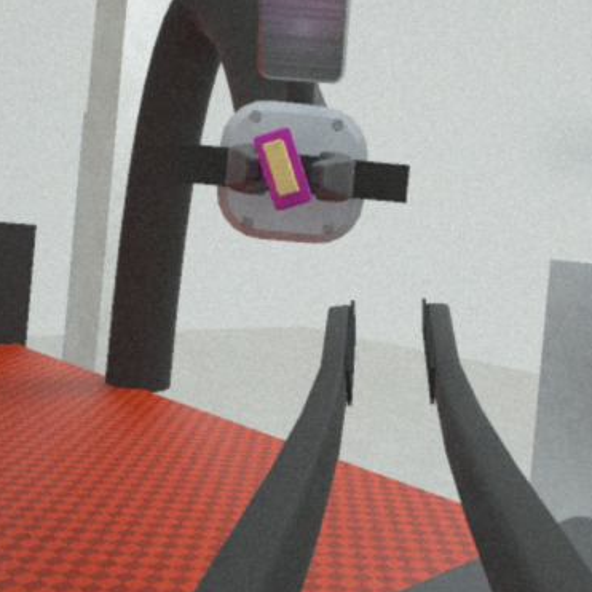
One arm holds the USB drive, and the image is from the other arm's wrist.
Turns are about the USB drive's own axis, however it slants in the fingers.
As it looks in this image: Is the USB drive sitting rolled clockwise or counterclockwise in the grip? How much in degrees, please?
Counterclockwise, 22.6 deg
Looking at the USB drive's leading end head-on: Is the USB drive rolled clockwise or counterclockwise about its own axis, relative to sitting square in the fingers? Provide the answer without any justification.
Counterclockwise
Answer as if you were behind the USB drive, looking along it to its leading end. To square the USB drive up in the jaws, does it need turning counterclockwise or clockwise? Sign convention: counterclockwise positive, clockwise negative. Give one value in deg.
22.6
